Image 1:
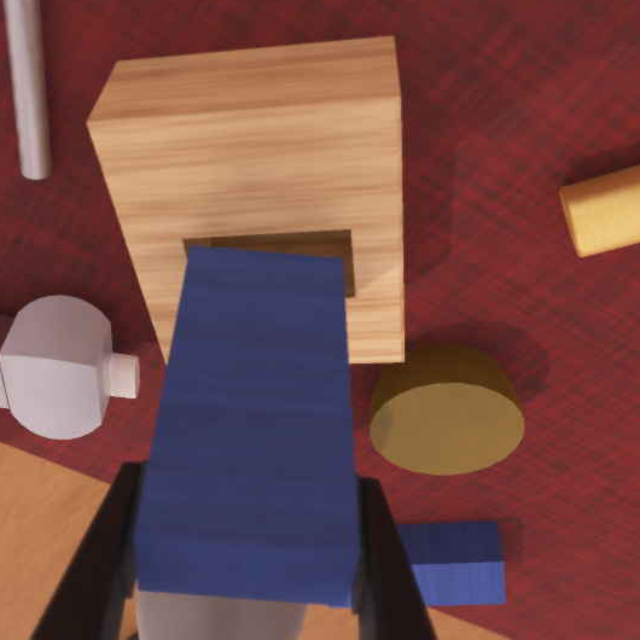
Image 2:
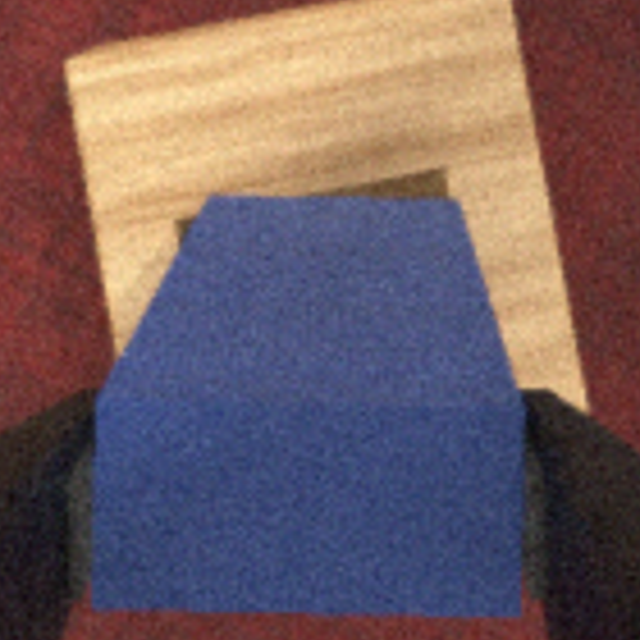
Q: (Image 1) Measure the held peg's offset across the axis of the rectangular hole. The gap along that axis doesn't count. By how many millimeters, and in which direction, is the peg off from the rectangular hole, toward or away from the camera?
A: 1.8 mm away from the camera
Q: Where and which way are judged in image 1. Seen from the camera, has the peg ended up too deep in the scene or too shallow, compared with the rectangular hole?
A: Too deep
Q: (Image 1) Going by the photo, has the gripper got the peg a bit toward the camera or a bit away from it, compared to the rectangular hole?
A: A bit away from the camera, 1.8 mm.
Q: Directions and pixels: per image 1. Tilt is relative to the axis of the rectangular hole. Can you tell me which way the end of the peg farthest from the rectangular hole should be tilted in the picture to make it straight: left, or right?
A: Left
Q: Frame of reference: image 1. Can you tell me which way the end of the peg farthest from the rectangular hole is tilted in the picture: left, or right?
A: Right
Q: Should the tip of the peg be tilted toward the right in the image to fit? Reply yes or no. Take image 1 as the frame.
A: yes
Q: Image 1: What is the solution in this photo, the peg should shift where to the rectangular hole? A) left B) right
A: B
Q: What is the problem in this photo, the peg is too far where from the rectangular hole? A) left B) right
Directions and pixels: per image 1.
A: A
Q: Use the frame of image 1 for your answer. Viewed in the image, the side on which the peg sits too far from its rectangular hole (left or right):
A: Left
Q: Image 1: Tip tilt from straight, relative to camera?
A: 2° away from the camera.
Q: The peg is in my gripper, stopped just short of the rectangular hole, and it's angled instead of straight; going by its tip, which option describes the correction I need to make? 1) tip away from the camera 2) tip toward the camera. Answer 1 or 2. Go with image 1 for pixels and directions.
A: 2
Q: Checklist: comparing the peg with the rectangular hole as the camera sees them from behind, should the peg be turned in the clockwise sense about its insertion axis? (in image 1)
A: No
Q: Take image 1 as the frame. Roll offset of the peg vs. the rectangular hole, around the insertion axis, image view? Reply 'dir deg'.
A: cw 12
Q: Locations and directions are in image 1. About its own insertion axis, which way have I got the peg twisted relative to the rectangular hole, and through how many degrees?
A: Clockwise, through 12 degrees.
